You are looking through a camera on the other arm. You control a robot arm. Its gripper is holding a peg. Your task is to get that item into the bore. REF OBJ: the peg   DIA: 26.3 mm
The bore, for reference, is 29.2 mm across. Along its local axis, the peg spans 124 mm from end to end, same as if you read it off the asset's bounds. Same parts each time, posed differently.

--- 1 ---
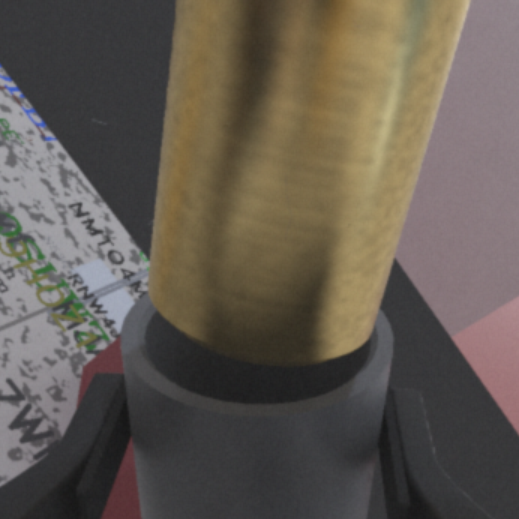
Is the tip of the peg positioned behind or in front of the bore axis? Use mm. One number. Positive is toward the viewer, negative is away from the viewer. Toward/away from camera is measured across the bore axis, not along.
6.1

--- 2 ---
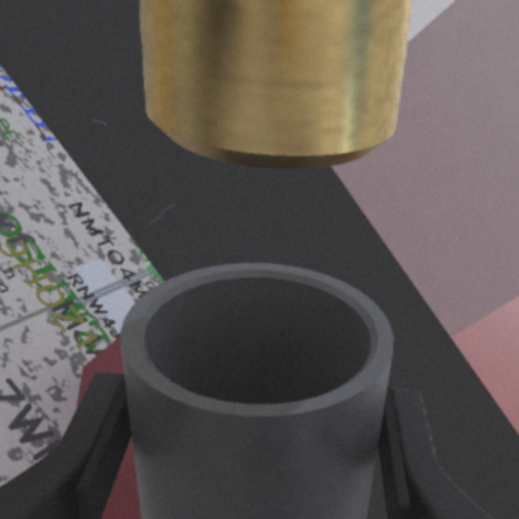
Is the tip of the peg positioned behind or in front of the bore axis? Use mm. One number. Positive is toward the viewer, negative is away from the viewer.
0.3

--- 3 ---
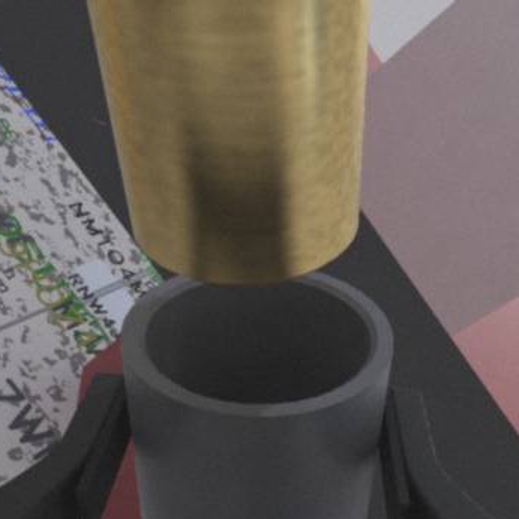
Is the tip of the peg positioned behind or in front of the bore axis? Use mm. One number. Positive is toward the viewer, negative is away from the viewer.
-1.1

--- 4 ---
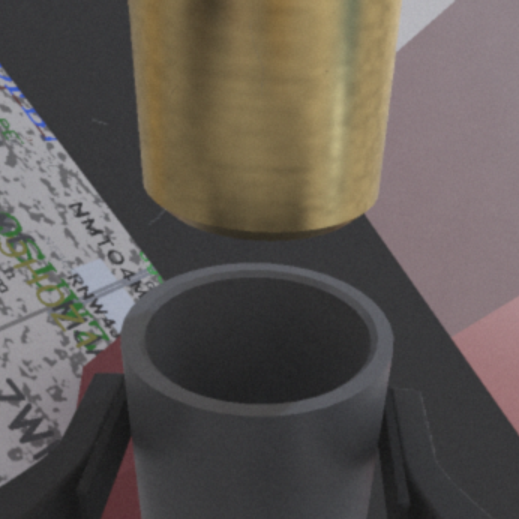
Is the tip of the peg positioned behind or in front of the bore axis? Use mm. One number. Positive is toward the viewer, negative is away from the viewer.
0.0

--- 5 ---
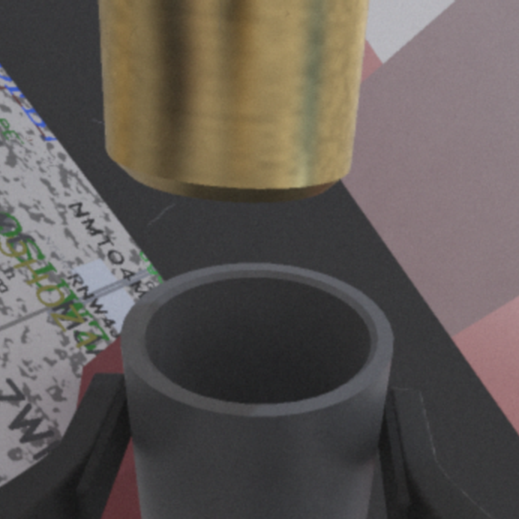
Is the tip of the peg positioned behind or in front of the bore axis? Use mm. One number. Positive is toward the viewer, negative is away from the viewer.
0.4

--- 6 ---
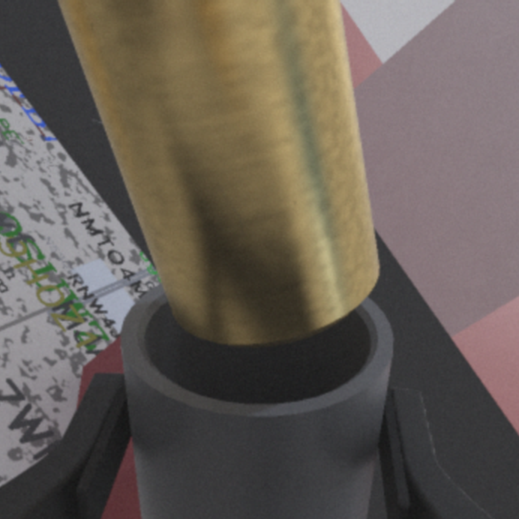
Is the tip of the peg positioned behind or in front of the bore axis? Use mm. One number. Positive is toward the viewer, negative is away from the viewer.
-0.5

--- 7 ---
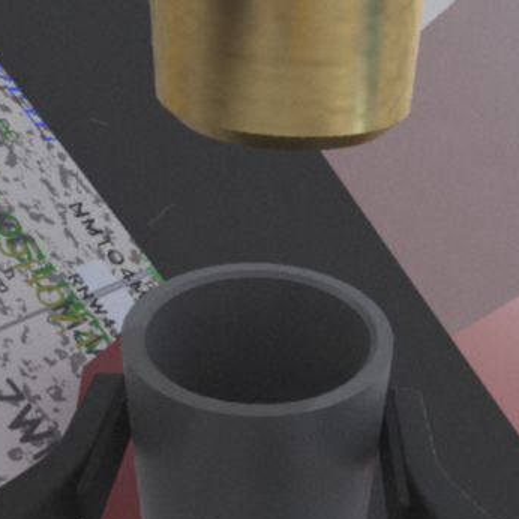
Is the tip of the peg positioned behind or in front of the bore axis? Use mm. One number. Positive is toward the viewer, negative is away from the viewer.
0.5

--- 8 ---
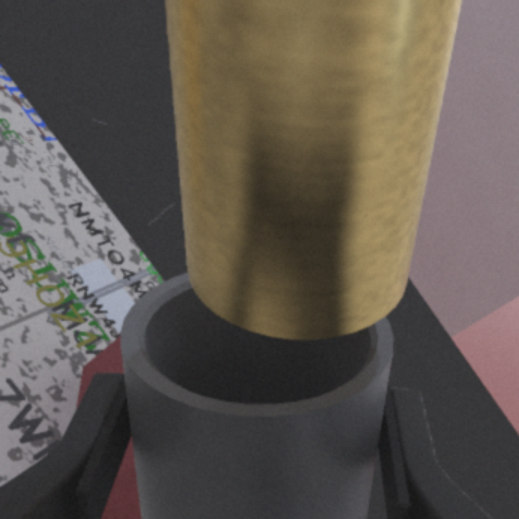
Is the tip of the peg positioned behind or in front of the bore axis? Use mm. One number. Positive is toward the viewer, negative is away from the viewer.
1.0
